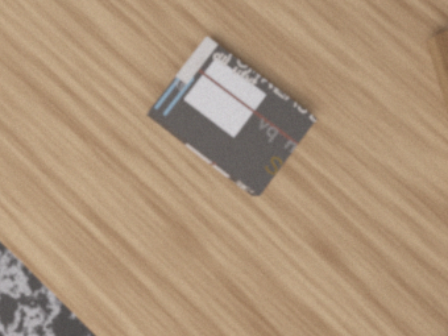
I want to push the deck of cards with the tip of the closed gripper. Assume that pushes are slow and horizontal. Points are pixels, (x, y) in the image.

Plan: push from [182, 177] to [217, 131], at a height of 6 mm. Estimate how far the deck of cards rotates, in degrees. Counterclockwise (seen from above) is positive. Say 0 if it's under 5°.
0

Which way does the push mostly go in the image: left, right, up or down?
up
